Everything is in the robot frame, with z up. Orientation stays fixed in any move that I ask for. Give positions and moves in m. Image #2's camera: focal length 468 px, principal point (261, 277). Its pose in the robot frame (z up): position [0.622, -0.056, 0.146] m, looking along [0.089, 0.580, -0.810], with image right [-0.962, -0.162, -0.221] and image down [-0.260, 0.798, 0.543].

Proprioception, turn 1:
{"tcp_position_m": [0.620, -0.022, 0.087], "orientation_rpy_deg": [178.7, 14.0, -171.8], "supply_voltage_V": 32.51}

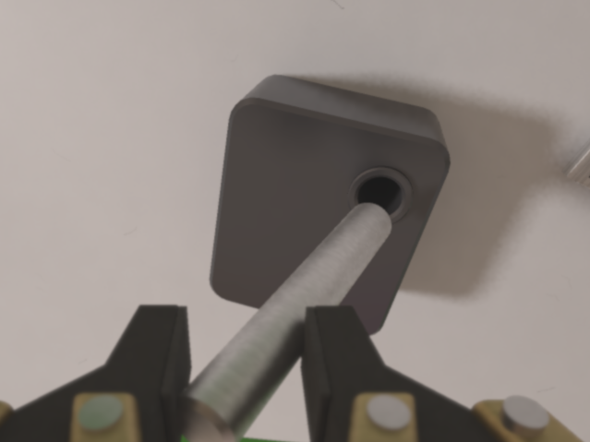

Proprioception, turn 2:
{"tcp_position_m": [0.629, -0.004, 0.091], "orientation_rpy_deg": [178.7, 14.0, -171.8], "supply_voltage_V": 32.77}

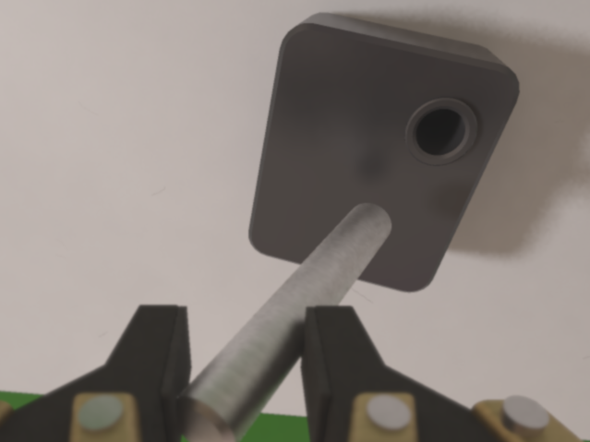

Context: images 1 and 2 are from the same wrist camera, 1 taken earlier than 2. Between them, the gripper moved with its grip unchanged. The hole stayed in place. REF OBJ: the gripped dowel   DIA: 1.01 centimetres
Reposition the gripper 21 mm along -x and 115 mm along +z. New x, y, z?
[0.608, -0.004, 0.206]

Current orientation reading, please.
[178.7, 14.0, -171.8]

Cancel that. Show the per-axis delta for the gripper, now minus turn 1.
[0.009, 0.018, 0.004]

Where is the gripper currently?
[0.629, -0.004, 0.091]
